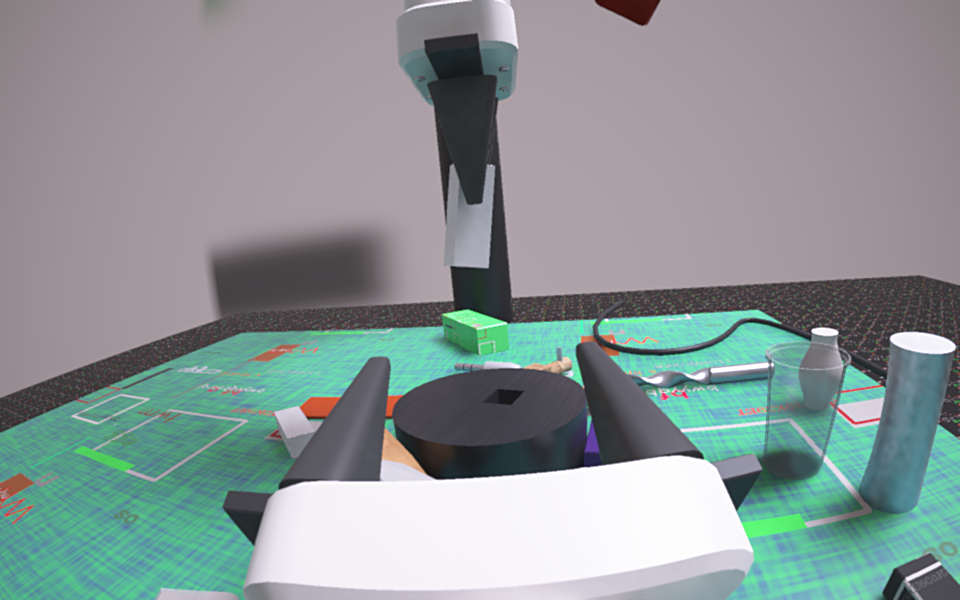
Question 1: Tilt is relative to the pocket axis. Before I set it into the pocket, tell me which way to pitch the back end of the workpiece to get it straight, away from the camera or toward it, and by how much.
Toward the camera by 5°
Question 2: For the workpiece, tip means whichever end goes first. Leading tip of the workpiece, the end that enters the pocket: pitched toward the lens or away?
Toward the lens
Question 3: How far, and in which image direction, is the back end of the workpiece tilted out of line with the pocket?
9° to the right
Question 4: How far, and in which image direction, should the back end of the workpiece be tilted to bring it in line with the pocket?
9° to the left
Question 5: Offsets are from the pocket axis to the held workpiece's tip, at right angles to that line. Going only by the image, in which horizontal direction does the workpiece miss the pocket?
Leftward
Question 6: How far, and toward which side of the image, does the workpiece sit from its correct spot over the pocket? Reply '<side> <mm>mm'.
left 13.4mm
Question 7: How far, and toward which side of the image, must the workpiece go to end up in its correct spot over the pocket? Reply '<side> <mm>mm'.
right 13.4mm
